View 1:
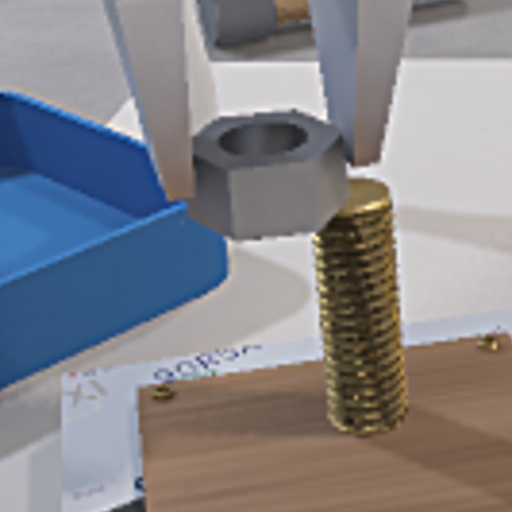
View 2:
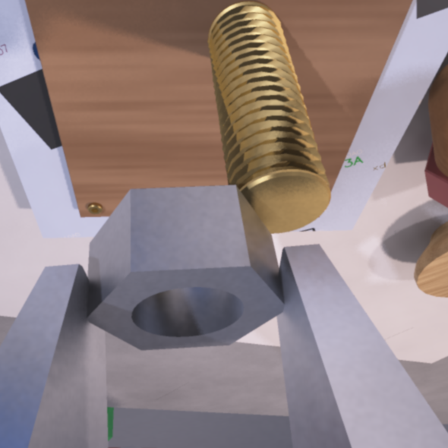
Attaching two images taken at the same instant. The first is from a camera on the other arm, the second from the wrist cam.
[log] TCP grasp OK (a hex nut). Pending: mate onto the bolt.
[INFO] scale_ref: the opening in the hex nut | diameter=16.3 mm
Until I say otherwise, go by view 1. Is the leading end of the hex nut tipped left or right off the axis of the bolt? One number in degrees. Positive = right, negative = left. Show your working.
Leading end at (268, 208)
10 mm back along its center line: (264, 157)
If it were straight, that would be at (263, 157)
The difference has a component of 1.3 px right
At about 5.61 px/mm, that's 1.3 / 5.61 = 0.2 mm
Its rear end leans asin(0.2 / 10) = 1° that way, so its leading end points left
Answer: -1
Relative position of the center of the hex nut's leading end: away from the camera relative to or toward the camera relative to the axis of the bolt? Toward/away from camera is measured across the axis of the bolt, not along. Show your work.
View 1: leading end at (268, 208), bolt at (349, 192)
View 2: leading end at (181, 237), bolt at (281, 207)
Let g be the gap along the axis, d the offset away from view 1's camera, and s the offset to the right in view 1
s ≈ -15.0 mm
In view 1 it looks -1.6 mm out along the axis: 0.92 g + 0.4 d + 0.01 s = -1.6
In view 2 it looks 1.4 mm out along the axis: 0.8 g - 0.55 d + 0.24 s = 1.4
Solving: g = 1.5 mm, d = -7.0 mm
Answer: Toward
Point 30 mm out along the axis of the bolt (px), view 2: (325, 405)
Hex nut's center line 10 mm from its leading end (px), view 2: (186, 292)
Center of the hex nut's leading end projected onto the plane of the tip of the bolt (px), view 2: (181, 230)
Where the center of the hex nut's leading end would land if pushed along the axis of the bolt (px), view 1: (269, 216)
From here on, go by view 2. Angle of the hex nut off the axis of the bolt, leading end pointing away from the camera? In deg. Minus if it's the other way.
0
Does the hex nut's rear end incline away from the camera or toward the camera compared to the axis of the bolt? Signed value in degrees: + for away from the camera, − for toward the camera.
0
